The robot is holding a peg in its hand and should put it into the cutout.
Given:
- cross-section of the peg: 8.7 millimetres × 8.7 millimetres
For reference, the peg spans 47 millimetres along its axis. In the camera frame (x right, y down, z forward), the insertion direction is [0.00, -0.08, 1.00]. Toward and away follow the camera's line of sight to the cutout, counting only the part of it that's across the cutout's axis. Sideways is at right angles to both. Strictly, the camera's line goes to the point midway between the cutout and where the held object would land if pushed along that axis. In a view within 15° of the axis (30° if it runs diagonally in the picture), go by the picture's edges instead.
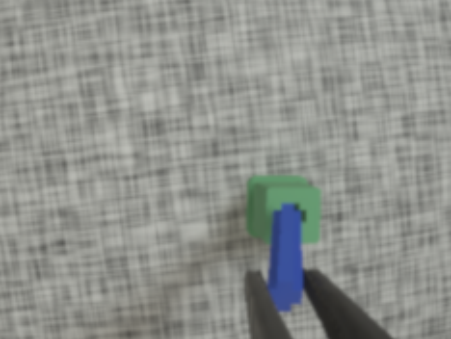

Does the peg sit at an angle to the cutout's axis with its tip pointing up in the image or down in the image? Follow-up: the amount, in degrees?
Up, 20°

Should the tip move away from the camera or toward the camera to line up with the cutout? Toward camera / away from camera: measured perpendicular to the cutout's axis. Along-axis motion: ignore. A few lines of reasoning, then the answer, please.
Tip at (286, 215), cutout at (293, 216)
Gap along the axis ≈ 6.3 mm
Pushed straight in, it lands at (281, 212)
Its miss has a component of 11.9 px toward the camera
Scale that way ≈ 2.87 px/mm
Offset = 11.9 / 2.87 = 4.1 mm
Final answer: Away

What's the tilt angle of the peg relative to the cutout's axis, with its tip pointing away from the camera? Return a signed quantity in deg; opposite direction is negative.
+4
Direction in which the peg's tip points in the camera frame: [0.24, -0.33, 0.91]
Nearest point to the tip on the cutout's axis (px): (298, 219)
